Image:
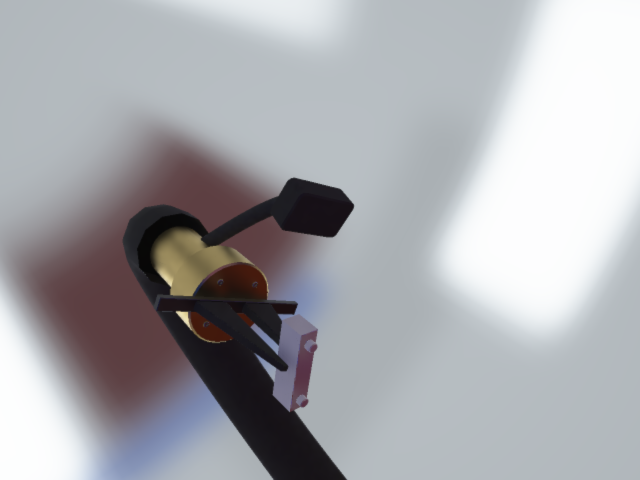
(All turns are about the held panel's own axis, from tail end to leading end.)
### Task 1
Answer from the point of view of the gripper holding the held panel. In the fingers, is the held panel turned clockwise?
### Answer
Yes
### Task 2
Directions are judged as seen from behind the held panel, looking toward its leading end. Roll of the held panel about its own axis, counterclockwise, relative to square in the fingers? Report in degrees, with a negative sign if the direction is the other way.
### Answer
-17
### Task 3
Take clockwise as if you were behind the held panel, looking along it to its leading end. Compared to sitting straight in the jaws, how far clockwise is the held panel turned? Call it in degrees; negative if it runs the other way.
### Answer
17
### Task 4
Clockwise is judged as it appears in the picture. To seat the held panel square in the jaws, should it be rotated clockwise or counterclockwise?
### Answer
Clockwise
